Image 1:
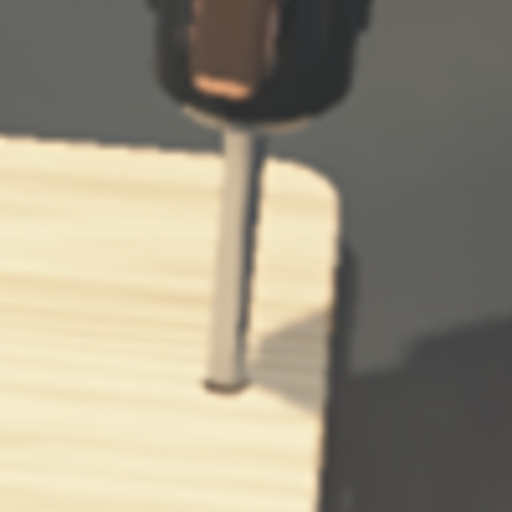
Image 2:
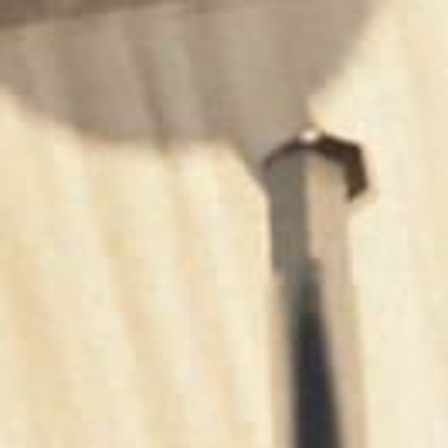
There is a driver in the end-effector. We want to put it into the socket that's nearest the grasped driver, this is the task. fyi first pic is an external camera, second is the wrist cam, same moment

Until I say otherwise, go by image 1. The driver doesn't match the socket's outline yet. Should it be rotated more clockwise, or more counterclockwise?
It should be rotated more counterclockwise.
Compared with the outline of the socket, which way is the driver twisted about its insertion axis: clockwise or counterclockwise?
It's twisted clockwise.
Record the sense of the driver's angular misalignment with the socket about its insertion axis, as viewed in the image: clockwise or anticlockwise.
clockwise
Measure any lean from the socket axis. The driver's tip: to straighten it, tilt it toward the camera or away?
Toward, by 2°.
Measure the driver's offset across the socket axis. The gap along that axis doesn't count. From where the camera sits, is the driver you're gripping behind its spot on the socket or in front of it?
Behind
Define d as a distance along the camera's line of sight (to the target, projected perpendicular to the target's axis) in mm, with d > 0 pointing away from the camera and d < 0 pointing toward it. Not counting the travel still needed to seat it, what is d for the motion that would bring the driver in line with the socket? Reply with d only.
-0.8
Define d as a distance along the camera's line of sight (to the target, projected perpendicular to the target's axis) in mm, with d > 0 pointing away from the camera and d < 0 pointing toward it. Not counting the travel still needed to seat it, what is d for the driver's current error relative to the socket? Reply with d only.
0.8
